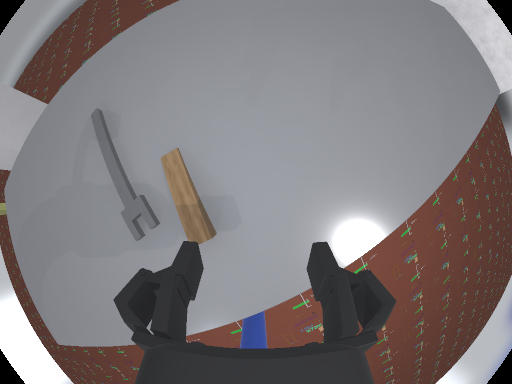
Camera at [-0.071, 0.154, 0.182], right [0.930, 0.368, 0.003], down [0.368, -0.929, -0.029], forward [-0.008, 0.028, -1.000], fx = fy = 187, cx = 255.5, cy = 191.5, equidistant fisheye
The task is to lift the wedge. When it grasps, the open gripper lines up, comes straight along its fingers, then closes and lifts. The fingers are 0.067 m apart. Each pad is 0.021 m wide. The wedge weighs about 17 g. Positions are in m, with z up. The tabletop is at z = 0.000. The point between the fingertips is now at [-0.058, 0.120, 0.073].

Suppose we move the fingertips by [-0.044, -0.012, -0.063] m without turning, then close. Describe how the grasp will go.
It's held firmly, and lifts cleanly.

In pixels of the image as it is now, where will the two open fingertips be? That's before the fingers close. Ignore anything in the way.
[175, 228] and [242, 231]
